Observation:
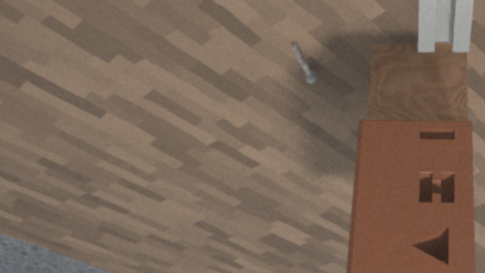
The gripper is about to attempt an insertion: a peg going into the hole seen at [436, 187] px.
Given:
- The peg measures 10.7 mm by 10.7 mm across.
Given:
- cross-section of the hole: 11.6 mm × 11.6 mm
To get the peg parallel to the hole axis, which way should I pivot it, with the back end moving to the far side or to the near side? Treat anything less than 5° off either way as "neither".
Near side
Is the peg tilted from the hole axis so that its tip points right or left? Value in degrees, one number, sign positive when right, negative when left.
-1
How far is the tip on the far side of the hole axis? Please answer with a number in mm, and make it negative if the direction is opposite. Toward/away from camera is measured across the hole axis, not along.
-10
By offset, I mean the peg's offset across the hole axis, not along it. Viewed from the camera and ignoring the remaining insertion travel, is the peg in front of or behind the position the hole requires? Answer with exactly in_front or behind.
in_front
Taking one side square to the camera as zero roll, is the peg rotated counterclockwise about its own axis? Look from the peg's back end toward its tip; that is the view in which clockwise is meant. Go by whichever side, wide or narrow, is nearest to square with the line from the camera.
Yes
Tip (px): (442,38)
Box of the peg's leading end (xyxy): [420, 25, 464, 52]
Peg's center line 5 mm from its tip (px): (443,18)
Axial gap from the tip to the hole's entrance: 77 mm
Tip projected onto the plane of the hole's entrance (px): (436,214)
